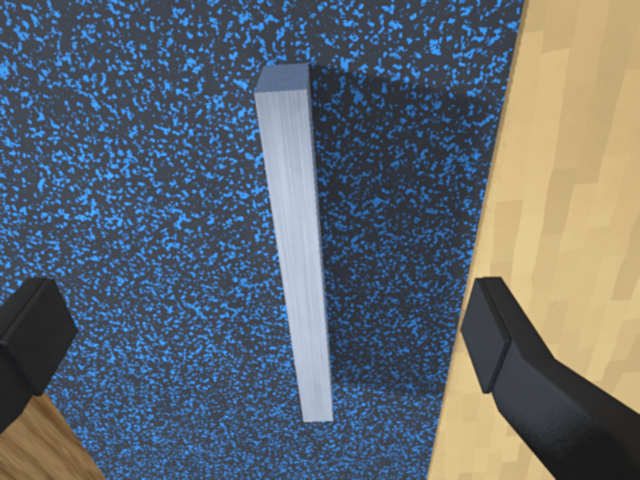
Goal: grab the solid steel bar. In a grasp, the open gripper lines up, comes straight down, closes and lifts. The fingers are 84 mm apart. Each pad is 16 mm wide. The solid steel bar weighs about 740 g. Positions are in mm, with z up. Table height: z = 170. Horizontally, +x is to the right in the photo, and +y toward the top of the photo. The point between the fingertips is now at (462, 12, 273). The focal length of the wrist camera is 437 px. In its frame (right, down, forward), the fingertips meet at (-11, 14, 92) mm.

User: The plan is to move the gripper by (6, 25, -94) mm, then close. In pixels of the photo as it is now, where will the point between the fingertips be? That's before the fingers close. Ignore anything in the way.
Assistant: (302, 62)

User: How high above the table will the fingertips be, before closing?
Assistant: 9 mm

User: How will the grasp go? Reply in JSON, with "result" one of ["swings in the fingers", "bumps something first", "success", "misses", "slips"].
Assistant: {"result": "swings in the fingers"}

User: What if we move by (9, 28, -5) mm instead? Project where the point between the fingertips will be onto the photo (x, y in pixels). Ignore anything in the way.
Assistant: (307, 174)

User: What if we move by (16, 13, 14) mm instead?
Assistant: (351, 308)
